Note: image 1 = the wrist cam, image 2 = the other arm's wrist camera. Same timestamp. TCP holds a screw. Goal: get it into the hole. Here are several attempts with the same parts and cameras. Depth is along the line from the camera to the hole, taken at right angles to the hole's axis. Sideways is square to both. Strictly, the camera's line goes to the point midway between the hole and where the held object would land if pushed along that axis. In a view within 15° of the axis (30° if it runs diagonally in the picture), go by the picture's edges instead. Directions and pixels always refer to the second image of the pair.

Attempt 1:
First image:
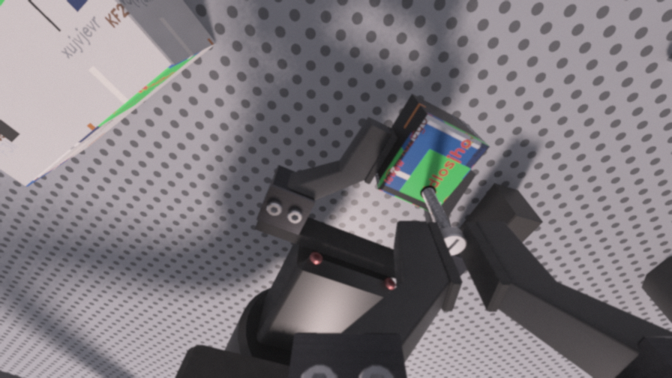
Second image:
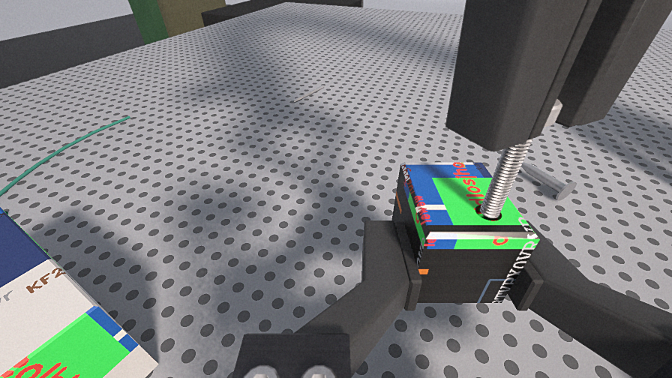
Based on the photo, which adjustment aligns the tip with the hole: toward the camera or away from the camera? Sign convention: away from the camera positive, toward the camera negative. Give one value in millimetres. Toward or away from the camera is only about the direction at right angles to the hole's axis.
0.1
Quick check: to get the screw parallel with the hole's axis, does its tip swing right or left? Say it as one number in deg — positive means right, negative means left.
0

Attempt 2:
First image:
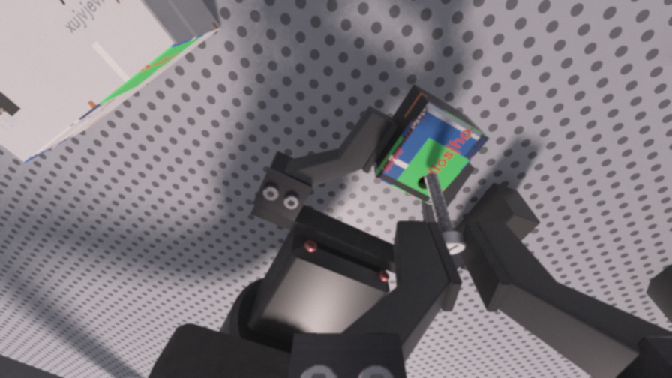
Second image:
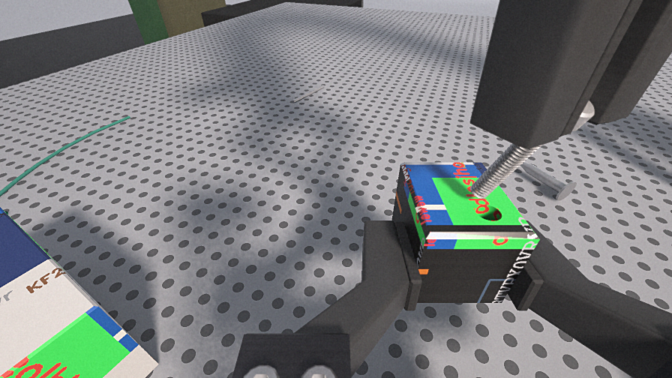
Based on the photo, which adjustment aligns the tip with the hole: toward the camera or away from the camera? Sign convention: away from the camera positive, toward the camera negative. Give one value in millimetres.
-2.3
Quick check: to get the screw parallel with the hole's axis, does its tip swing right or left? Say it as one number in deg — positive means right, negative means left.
19
